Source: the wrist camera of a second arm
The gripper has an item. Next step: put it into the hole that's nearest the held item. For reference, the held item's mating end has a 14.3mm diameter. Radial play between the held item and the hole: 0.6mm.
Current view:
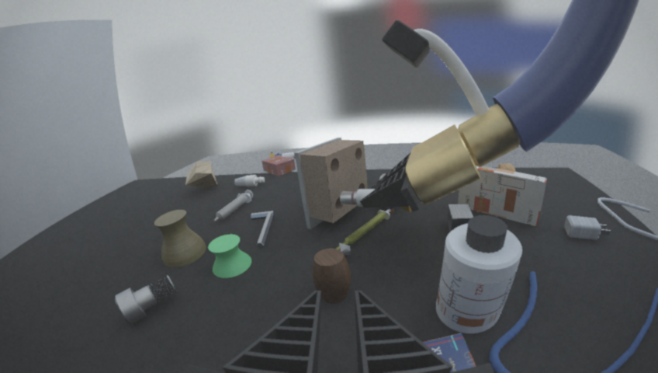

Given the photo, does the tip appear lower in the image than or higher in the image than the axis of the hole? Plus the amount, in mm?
Higher, 6.8 mm
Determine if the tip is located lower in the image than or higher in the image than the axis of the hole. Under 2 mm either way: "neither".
Higher
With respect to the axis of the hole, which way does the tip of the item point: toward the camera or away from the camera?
Toward
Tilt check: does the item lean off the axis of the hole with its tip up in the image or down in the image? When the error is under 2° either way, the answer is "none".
Down
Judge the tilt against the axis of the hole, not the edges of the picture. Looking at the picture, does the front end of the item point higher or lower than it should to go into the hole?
lower
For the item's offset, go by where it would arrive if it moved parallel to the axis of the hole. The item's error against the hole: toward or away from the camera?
Toward
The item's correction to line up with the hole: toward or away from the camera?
Away
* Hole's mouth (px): [339, 203]
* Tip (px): [342, 198]
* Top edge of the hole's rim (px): [340, 197]
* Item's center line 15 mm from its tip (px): [355, 198]
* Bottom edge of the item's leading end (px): [342, 204]
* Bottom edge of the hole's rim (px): [338, 210]
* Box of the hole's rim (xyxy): [335, 197, 343, 210]
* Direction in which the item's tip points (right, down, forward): [-0.91, 0.02, 0.42]
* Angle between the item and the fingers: 25°
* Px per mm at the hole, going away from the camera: 0.5
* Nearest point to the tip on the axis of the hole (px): [344, 204]
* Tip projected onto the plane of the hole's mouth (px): [337, 197]
